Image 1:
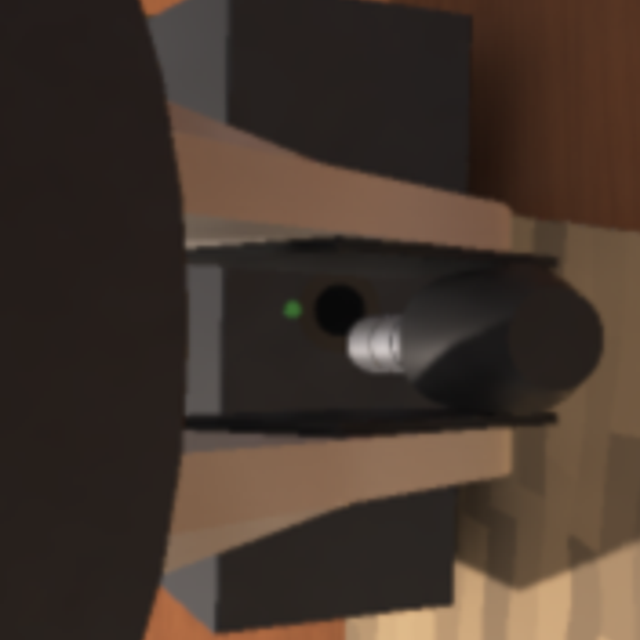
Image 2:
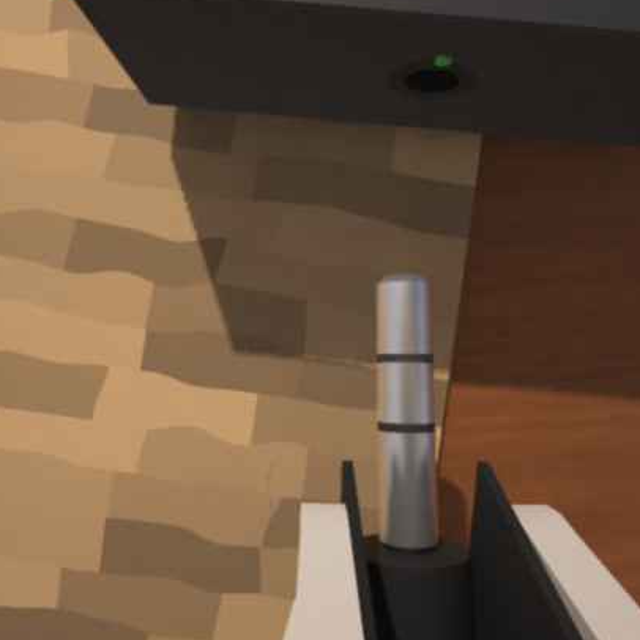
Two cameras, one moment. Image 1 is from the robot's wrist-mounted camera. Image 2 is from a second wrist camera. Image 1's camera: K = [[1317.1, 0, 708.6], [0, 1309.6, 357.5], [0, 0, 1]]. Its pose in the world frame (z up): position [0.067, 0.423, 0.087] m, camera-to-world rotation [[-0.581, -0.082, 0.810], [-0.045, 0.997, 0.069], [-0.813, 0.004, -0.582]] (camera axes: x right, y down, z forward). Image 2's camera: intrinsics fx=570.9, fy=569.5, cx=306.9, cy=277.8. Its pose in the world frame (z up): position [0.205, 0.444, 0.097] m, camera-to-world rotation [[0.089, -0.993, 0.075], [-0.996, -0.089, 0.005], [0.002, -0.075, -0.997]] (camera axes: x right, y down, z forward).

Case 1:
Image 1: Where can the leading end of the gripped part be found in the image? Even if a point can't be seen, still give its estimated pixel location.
(374, 344)
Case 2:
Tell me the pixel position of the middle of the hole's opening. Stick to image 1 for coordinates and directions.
(339, 310)
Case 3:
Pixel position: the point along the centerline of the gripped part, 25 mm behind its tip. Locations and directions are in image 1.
(447, 342)
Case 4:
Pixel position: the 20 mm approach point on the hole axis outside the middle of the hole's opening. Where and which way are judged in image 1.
(398, 318)
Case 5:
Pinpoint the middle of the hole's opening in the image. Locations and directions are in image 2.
(431, 81)
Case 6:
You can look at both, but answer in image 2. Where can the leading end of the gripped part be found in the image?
(403, 277)
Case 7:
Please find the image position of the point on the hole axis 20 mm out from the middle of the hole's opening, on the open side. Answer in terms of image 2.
(420, 232)
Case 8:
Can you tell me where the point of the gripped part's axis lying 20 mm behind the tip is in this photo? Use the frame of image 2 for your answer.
(406, 453)
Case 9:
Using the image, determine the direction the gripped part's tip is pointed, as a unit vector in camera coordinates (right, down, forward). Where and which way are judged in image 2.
[0.01, -0.99, 0.17]
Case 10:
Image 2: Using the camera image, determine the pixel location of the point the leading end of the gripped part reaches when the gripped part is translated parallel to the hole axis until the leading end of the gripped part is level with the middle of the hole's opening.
(419, 60)
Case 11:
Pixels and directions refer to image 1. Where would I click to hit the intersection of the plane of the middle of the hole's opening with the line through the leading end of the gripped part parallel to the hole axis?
(297, 329)
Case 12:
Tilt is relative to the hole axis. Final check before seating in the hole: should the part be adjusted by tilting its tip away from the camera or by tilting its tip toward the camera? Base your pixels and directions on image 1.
It should be adjusted by tilting its tip 6° toward the camera.
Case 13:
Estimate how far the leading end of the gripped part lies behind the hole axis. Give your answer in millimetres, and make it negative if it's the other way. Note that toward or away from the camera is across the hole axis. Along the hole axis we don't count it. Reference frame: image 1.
-5.1
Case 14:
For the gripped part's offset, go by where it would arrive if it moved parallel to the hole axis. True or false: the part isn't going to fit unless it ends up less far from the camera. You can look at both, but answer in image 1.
False
